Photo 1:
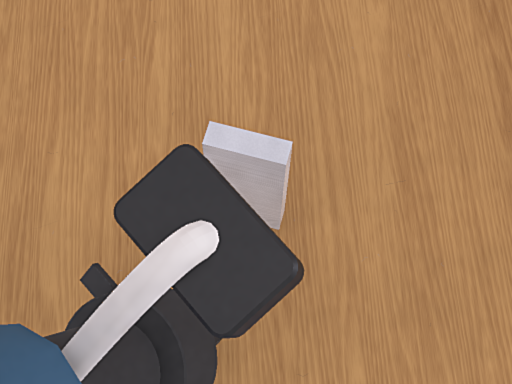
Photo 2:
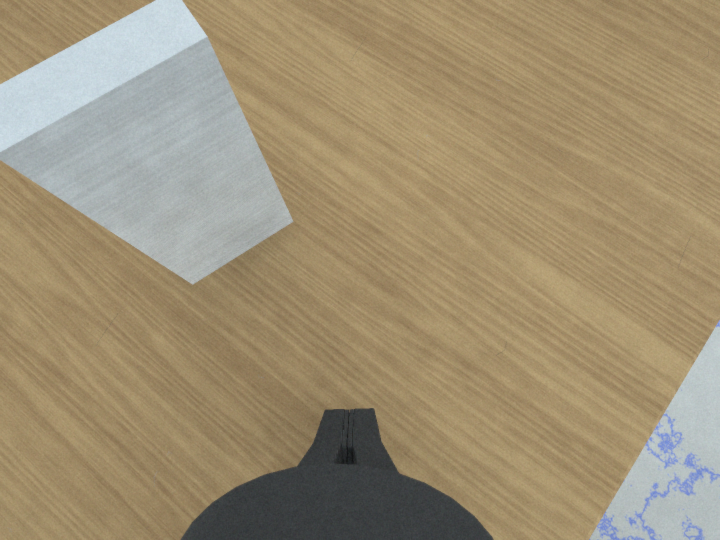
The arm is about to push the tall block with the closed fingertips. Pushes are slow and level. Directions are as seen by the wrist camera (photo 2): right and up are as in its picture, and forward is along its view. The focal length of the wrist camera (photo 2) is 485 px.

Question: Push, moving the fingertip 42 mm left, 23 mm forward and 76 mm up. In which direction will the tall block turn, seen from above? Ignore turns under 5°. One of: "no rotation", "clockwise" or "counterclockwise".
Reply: counterclockwise

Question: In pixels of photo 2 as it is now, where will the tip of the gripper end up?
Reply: [242, 209]
